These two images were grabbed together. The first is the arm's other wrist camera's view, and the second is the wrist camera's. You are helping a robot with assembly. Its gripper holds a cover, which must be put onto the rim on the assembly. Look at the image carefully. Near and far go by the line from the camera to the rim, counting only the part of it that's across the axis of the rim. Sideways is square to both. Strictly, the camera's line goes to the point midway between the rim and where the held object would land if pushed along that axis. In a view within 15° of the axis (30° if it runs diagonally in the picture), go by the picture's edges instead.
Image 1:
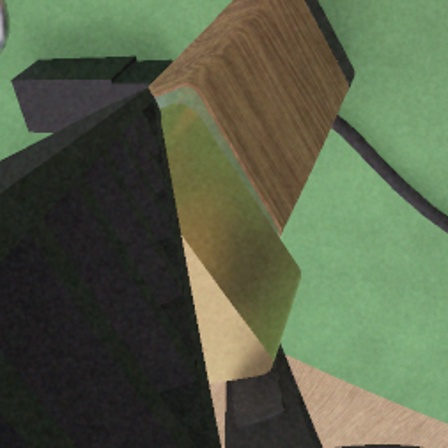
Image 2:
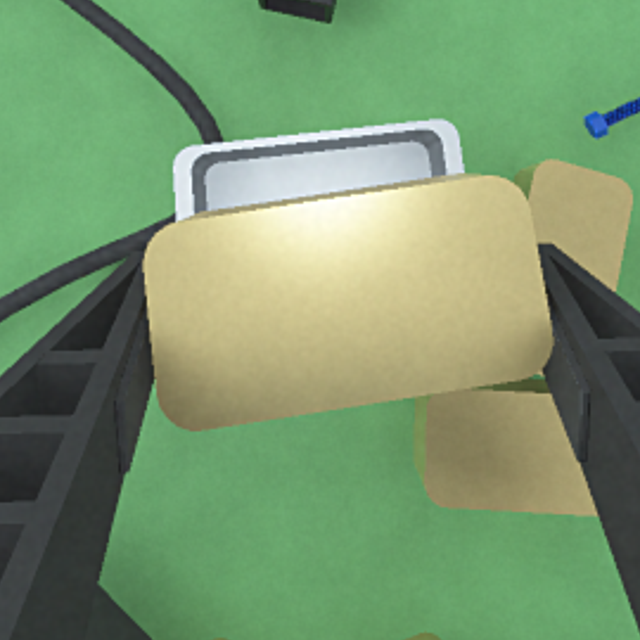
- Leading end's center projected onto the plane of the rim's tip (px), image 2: (342, 274)
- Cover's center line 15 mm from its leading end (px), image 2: (345, 288)
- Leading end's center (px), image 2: (342, 275)
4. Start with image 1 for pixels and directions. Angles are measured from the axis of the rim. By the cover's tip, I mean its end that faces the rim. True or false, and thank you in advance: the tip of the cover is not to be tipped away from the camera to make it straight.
True
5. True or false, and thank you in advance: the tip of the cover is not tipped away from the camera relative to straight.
False
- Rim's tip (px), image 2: (322, 199)
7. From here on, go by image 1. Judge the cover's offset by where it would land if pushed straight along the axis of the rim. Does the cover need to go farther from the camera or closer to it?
Farther from the camera, by 11 mm.
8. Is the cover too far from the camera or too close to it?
Too close to the camera, by 11 mm.
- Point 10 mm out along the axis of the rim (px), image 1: (149, 252)
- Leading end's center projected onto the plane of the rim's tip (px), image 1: (205, 208)
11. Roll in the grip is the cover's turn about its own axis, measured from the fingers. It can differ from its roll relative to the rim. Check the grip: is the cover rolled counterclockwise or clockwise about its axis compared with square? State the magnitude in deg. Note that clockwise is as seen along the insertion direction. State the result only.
7° counterclockwise
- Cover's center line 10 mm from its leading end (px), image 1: (187, 240)
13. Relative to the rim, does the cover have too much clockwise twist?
No.
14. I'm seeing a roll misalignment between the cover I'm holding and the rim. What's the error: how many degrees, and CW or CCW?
2° CCW
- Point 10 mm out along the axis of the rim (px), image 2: (322, 197)
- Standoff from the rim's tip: 1 mm
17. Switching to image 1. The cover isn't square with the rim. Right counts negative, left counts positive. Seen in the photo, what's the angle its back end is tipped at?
-3°
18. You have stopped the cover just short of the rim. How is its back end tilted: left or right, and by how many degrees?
Right, 3°
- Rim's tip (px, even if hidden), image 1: (169, 225)
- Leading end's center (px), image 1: (203, 212)
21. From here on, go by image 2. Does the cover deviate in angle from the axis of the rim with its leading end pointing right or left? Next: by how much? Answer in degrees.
0°
